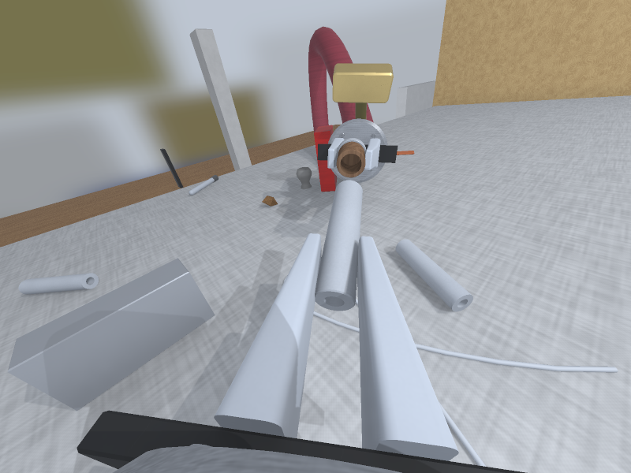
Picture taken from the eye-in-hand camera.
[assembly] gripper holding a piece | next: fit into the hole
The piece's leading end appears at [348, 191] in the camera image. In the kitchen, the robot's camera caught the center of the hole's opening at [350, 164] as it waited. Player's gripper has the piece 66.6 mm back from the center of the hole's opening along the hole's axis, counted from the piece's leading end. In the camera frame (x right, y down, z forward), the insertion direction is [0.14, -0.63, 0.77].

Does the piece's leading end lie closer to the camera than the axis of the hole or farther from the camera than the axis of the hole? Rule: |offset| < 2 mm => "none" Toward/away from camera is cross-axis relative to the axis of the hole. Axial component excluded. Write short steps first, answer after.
Tip at [348, 191], hole at [350, 164]
Gap along the axis ≈ 66.6 mm
Pushed straight in, it lands at [351, 151]
Its miss has a component of 12.7 px closer to the camera
Scale that way ≈ 1.23 px/mm
Offset = 12.7 / 1.23 = 10.3 mm
Answer: Closer
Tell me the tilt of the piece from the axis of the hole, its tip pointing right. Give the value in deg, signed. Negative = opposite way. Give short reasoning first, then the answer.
Tip at [348, 191]
50 mm back along its center line: [339, 263]
If it were straight, that would be at [345, 252]
The difference has a component of 5.7 px left
At about 2.51 px/mm, that's 5.7 / 2.51 = 2.3 mm
Its rear end leans asin(2.3 / 50) = 3° that way, so its tip points right
Answer: 3
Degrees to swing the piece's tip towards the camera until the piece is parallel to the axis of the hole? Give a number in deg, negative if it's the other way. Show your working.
If it were straight, the piece would be seen about 28° from end-on
It's seen about 36° from end-on
Its rear end leans 36 - 28 = 8° farther from the camera, so its tip points closer to the camera
Answer: -8
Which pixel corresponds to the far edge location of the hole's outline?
[350, 174]
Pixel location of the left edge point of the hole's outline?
[340, 164]
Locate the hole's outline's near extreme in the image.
[351, 153]
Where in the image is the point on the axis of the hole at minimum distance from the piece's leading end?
[348, 207]
